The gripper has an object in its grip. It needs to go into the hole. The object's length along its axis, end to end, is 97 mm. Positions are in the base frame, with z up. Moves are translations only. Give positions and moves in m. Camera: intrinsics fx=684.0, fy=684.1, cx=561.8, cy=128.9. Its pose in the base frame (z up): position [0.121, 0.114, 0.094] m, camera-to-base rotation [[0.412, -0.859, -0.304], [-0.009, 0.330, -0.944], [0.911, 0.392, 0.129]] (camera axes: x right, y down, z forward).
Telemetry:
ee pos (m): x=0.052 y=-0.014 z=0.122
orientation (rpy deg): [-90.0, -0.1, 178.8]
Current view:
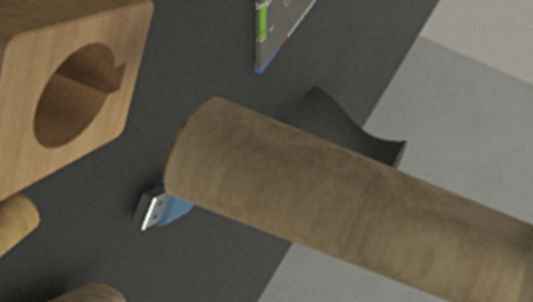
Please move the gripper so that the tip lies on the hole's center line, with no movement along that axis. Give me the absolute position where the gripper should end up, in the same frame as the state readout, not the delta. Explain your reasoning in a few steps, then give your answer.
Now at x=0.052 y=-0.014 z=0.122
Move by x=0.002 y=0.002 z=0.000
x: 0.052 + 0.002 = 0.054
y: -0.014 + 0.002 = -0.012
z: 0.122 + 0.000 = 0.122
Answer: x=0.054 y=-0.012 z=0.122
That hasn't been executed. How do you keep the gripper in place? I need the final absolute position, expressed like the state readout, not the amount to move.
x=0.052 y=-0.014 z=0.122
